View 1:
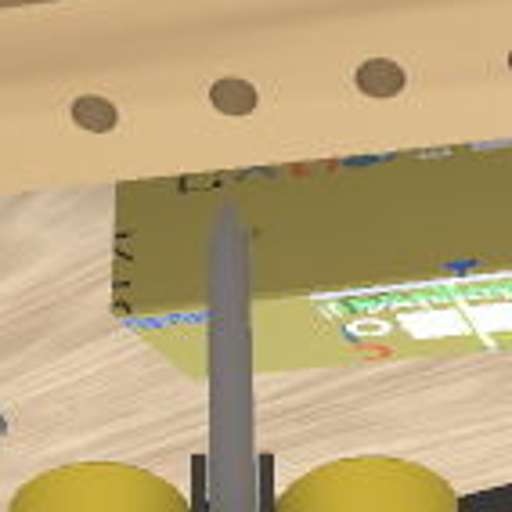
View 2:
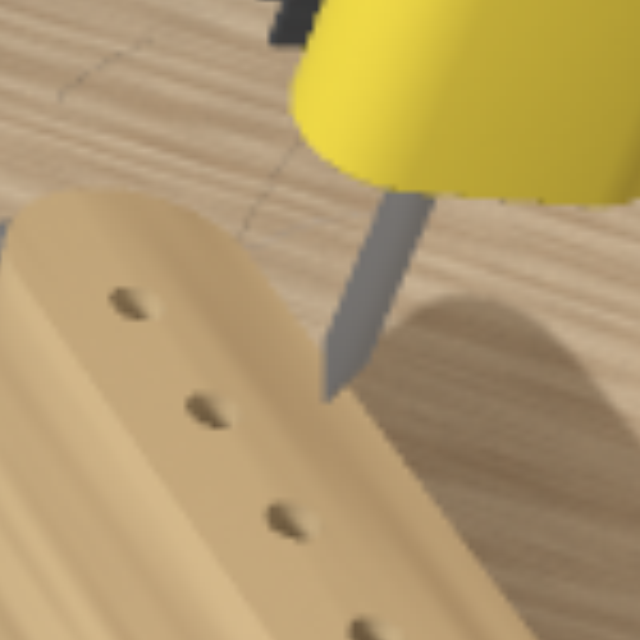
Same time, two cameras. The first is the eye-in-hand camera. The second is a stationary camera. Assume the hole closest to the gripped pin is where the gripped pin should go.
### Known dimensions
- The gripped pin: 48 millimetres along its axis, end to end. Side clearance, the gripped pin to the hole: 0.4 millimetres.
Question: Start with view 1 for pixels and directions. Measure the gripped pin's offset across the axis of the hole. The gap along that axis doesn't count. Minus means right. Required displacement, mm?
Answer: 1.1 mm

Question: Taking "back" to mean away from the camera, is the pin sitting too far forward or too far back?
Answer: too far back

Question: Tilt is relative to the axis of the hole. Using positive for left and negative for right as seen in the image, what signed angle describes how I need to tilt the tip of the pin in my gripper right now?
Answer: -9°

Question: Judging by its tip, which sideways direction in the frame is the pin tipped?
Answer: Left

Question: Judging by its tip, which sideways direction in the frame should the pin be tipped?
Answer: Right
